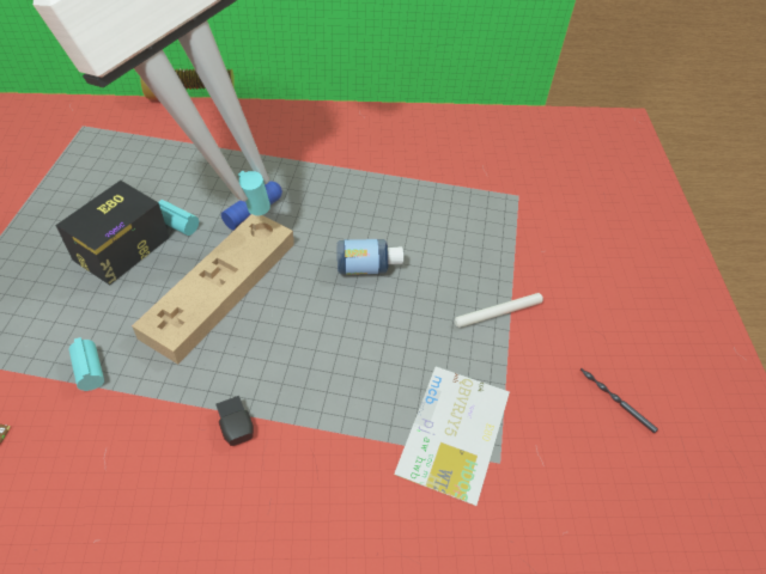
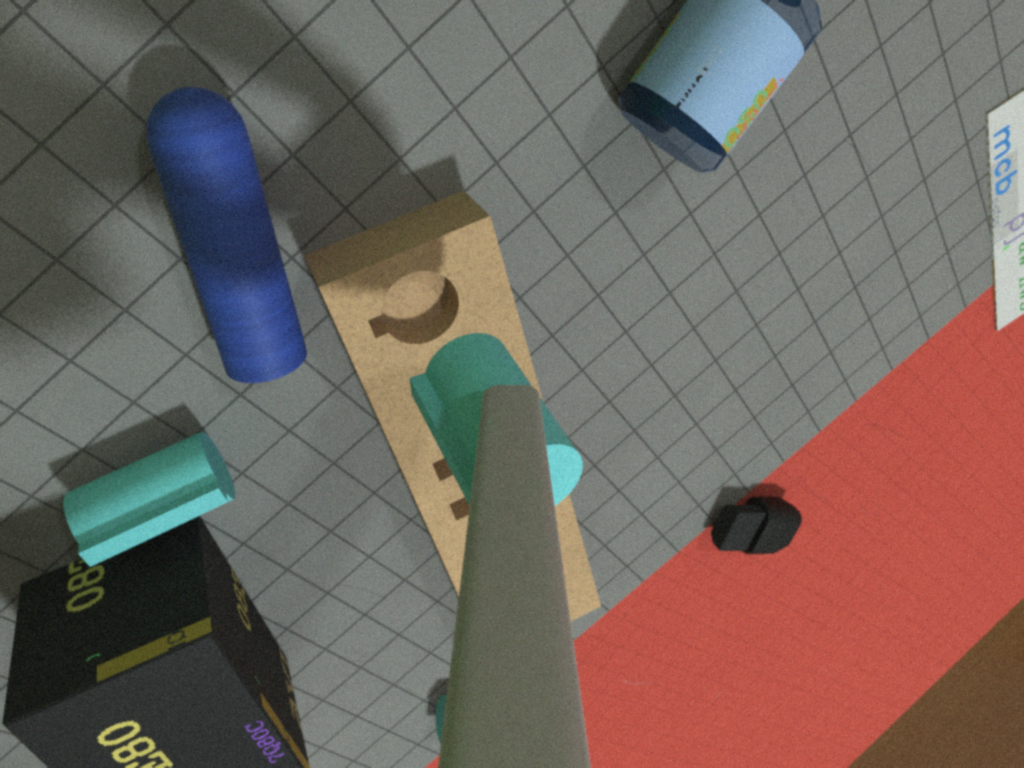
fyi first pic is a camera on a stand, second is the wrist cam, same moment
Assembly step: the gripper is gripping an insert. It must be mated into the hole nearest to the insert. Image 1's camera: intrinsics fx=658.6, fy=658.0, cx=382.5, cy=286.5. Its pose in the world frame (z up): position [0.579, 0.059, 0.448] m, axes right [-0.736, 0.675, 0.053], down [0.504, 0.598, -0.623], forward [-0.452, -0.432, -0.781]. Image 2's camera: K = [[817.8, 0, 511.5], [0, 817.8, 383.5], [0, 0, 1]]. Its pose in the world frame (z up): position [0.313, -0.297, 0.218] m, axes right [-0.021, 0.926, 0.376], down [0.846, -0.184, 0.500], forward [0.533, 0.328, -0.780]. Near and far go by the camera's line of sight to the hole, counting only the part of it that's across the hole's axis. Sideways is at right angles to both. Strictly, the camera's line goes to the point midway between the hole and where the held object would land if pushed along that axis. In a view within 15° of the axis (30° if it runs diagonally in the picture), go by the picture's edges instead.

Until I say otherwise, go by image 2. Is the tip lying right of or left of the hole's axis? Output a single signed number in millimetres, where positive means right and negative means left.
0.7
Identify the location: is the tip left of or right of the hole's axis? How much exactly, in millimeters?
0.7 mm right
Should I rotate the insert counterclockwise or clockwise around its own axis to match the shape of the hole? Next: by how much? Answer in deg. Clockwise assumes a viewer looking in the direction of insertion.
11° counterclockwise
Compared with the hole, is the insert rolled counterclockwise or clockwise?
Clockwise
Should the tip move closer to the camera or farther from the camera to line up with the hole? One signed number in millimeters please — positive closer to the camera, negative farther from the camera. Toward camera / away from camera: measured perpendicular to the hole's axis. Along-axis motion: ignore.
0.5
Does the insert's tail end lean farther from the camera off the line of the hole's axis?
Yes
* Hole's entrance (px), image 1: (261, 230)
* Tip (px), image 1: (258, 206)
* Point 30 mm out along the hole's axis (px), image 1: (258, 203)
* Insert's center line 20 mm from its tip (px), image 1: (253, 189)
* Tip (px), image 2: (466, 369)
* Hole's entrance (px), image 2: (420, 308)
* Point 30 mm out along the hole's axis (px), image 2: (467, 377)
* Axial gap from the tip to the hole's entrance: 27.0 mm
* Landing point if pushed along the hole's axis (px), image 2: (424, 308)
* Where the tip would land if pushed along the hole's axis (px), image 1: (262, 231)
